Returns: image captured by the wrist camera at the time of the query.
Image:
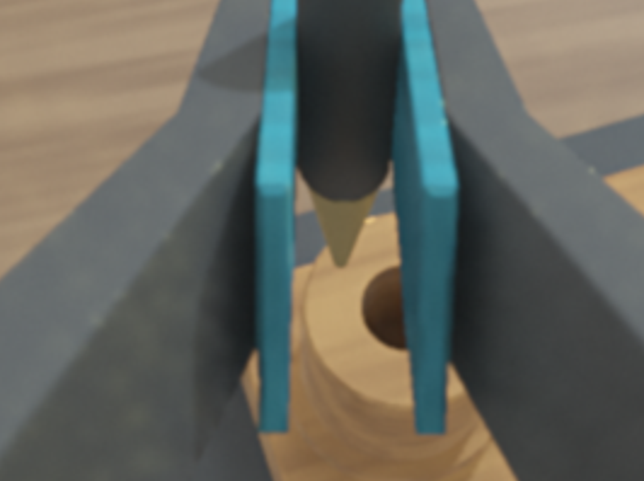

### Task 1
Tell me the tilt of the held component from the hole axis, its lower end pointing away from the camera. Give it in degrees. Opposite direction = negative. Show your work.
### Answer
Lower end at (340, 261)
30 mm back along its center line: (346, 81)
If it were straight, that would be at (349, 117)
The difference has a component of 36.4 px farther from the camera
At about 10.54 px/mm, that's 36.4 / 10.54 = 3.5 mm
Its tail end leans asin(3.5 / 30) = 7° that way, so its lower end points closer to the camera
Answer: -7
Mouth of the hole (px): (407, 307)
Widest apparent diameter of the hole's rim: 94 px
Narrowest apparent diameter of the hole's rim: 87 px
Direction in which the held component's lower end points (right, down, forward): [0.00, 0.59, 0.81]
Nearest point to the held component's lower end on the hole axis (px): (414, 262)
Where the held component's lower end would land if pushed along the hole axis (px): (337, 306)
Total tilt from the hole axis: 7°
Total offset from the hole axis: 7.2 mm
